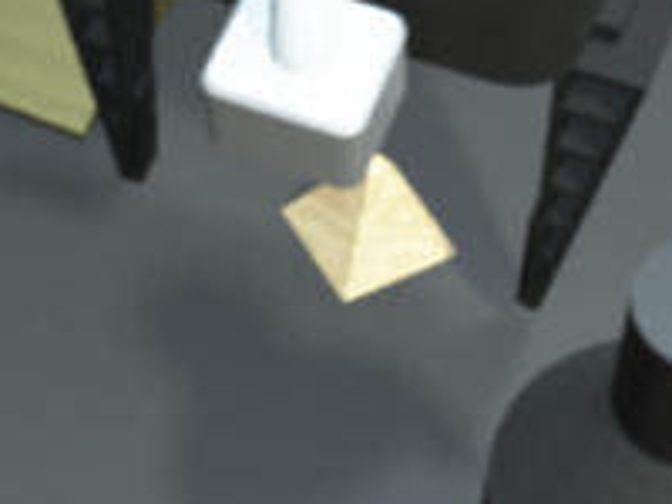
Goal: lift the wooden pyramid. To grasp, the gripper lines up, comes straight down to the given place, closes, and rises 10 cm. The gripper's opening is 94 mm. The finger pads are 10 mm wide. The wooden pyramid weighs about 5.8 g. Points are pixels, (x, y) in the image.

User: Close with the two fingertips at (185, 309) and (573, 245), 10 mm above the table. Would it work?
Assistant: No
